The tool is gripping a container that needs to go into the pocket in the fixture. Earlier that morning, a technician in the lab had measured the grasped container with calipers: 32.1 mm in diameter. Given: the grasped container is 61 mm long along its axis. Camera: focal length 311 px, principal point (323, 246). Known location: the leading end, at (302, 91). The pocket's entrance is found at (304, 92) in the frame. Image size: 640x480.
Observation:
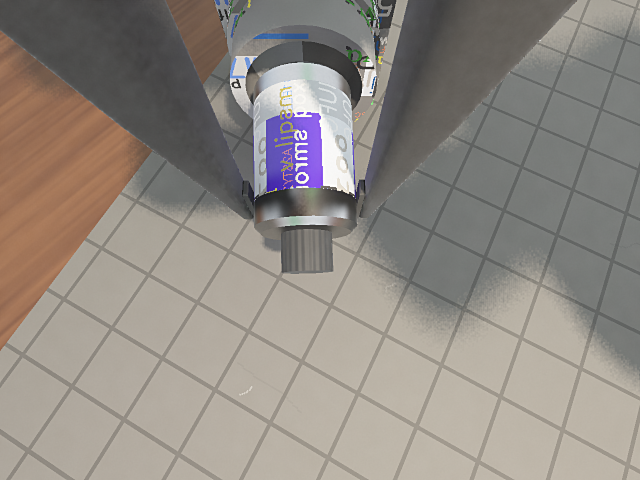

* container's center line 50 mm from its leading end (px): (306, 238)
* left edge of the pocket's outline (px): (246, 90)
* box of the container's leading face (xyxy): [259, 61, 344, 114]
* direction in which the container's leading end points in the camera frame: [-0.03, -0.99, 0.14]
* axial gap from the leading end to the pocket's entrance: 3.1 mm
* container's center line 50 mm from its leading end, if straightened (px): (302, 234)
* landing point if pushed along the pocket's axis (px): (302, 84)
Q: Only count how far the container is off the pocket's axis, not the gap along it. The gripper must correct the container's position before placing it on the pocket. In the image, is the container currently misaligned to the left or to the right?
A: To the left
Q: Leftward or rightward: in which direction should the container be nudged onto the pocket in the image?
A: Rightward
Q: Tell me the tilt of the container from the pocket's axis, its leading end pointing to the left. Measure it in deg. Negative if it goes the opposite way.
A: 2
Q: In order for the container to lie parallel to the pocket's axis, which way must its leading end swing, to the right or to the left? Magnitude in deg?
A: right, 2°
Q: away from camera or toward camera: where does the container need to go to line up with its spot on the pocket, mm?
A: away from camera, 3.9 mm
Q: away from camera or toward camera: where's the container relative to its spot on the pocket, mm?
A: toward camera, 3.9 mm
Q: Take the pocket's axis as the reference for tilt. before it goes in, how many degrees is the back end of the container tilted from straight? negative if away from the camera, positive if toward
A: -7°
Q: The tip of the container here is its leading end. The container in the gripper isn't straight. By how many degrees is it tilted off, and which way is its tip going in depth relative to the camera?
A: 7°, tip toward the camera
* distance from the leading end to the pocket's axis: 4.0 mm
